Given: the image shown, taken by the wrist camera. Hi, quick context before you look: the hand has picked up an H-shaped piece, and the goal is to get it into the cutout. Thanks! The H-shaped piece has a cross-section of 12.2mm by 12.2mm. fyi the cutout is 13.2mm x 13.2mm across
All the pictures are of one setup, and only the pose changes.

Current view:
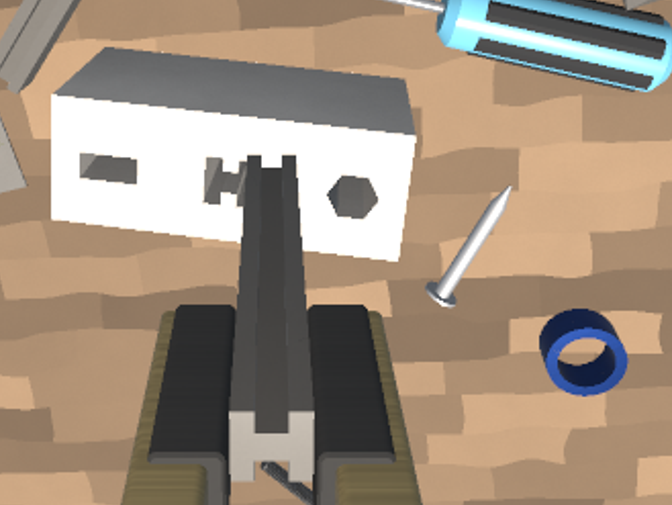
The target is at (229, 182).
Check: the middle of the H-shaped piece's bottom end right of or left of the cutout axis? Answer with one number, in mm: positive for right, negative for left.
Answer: +9.8

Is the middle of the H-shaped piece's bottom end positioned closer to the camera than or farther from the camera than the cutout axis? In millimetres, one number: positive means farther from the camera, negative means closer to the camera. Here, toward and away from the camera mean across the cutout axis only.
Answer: -5.6

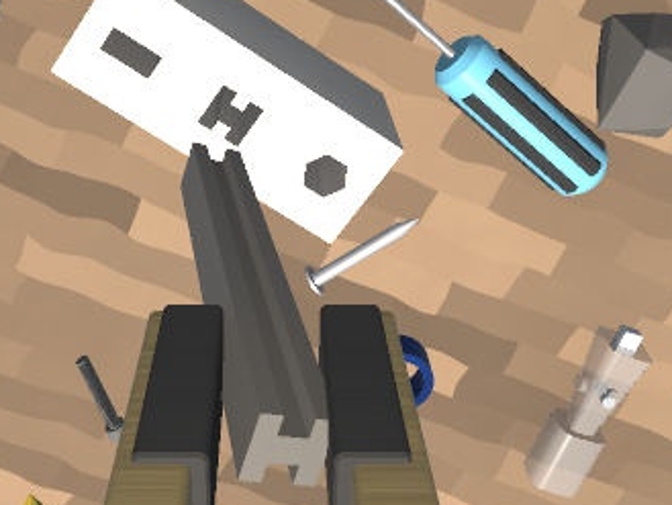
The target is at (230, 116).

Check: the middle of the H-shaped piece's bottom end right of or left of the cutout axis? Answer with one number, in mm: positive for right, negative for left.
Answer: -3.1

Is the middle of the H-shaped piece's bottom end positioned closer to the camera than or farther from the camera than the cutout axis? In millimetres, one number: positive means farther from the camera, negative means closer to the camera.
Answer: +6.3

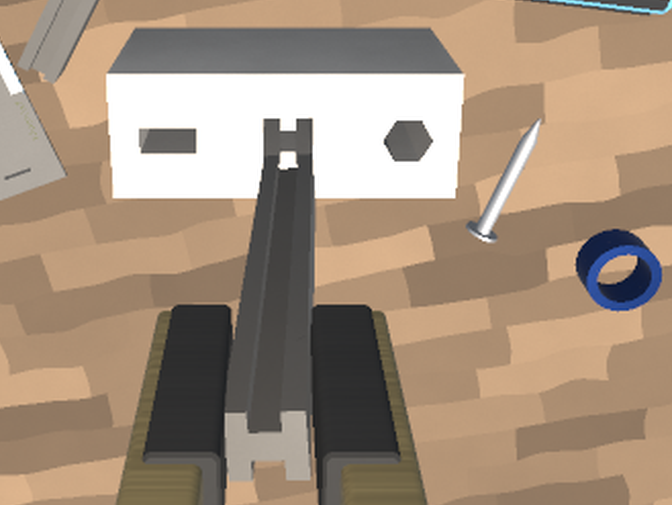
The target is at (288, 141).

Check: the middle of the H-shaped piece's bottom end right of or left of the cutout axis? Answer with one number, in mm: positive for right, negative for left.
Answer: 0.0

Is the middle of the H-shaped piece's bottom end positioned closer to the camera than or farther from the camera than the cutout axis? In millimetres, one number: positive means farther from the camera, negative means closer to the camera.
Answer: +5.0

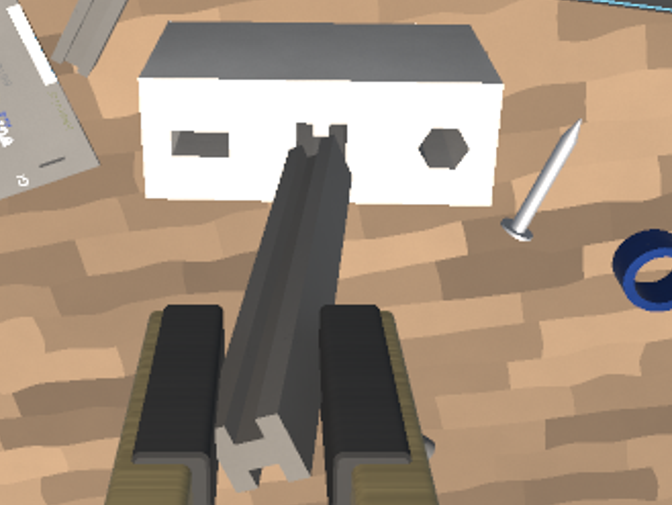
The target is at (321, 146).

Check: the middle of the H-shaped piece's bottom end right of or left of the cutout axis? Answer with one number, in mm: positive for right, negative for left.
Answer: -0.2

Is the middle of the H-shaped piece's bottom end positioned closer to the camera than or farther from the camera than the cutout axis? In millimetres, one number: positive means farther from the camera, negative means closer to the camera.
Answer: -0.2

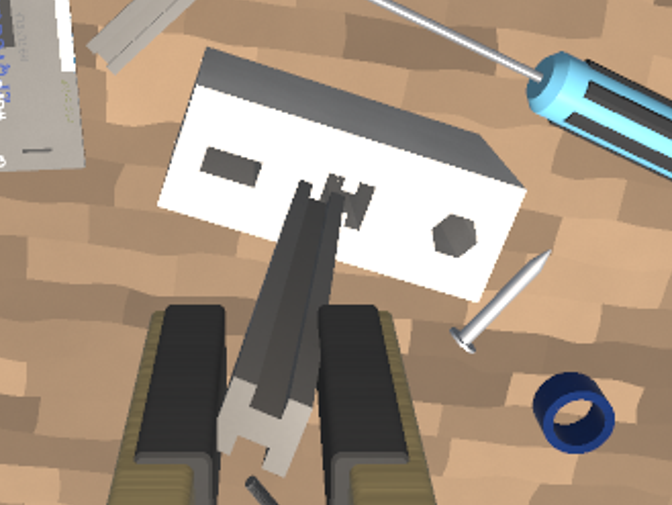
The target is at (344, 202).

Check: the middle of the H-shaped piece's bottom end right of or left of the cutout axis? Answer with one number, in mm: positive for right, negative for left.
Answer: -8.0

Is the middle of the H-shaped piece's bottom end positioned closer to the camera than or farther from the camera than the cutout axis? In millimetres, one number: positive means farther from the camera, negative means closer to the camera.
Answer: -4.0

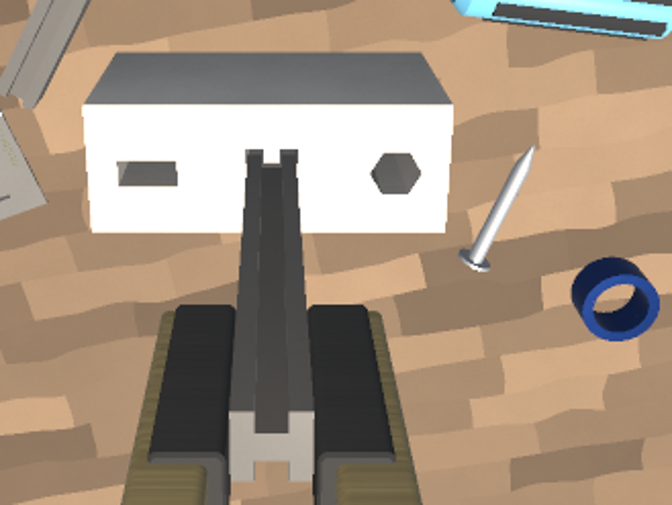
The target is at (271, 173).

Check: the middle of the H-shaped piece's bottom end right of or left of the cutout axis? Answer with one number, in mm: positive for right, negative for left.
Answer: 0.0

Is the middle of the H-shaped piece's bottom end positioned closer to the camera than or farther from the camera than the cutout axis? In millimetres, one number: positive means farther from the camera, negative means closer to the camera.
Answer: 0.0

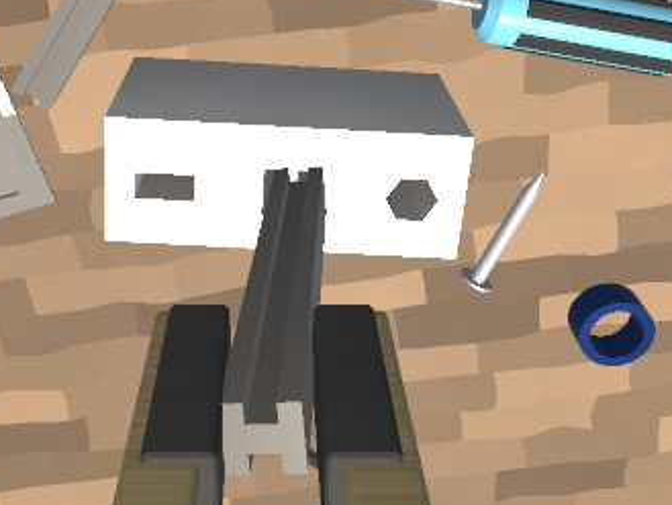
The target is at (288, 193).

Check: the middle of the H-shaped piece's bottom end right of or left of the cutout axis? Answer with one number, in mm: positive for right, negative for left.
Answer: +3.1

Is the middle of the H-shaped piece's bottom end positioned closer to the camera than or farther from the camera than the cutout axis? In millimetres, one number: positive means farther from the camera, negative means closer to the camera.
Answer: -1.6

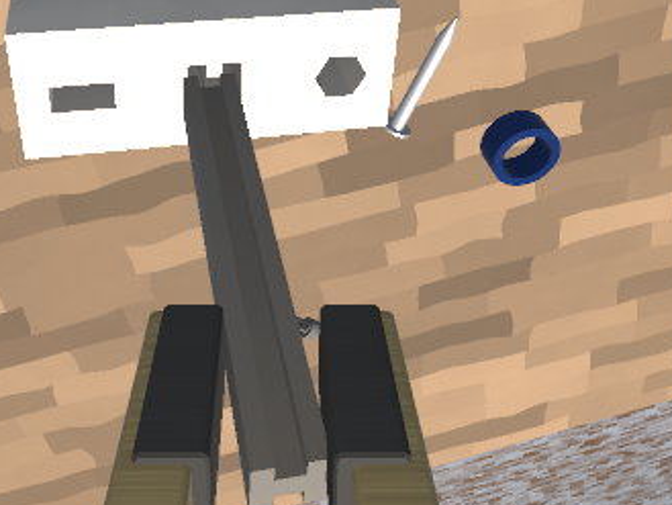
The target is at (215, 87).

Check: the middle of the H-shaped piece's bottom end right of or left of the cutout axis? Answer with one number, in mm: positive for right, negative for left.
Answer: -1.9

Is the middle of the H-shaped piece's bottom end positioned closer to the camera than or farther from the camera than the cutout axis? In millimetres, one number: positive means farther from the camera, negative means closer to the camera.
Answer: -1.6
